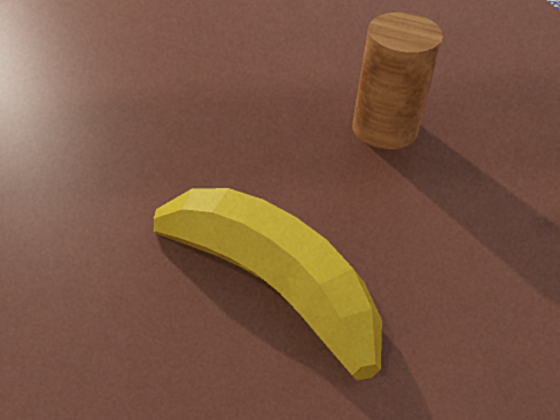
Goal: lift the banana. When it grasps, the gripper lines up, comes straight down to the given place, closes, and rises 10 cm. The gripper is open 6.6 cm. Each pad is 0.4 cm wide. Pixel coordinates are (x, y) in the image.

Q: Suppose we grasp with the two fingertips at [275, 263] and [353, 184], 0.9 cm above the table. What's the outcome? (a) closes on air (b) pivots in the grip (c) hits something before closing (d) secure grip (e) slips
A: c
